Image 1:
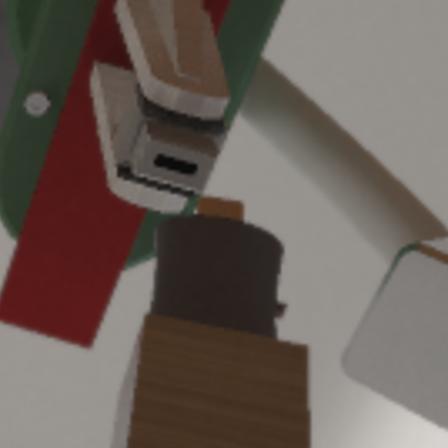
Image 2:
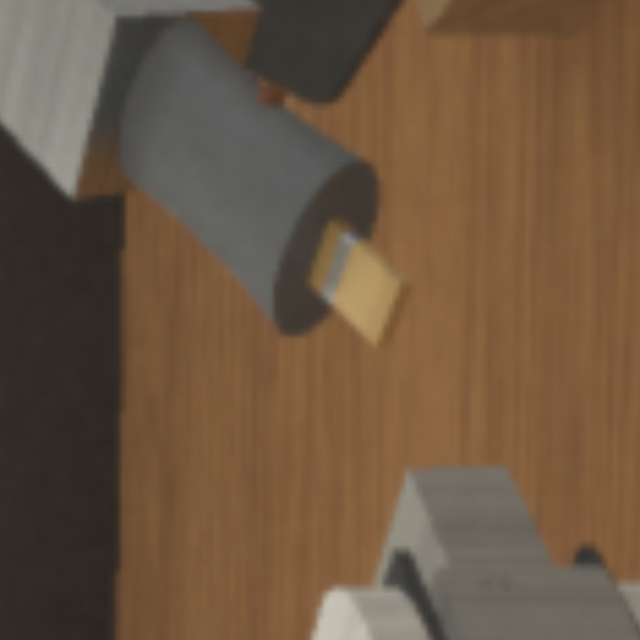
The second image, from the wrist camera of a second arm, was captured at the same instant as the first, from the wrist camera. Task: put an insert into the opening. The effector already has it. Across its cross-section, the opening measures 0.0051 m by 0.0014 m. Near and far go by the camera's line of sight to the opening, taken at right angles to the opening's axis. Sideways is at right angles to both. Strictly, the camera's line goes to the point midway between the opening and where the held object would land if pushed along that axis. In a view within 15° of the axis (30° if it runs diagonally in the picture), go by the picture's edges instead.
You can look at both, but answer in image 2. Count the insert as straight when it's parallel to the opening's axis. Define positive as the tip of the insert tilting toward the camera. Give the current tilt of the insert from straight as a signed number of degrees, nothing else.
-11
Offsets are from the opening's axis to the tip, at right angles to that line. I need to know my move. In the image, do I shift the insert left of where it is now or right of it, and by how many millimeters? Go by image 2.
Left of it, 2.4 mm
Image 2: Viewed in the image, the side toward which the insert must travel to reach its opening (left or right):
Left
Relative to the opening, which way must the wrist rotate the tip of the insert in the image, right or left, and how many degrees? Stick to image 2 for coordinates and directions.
Left, 19 degrees
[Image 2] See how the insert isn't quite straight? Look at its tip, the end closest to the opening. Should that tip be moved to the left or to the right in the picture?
Left
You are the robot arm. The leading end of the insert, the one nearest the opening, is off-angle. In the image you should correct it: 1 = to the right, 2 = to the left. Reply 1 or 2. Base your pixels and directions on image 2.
2
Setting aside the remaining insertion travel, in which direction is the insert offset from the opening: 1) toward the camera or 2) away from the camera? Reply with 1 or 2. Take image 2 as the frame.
1
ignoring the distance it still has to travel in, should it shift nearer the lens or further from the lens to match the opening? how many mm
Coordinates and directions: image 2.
further from the lens, 3.2 mm
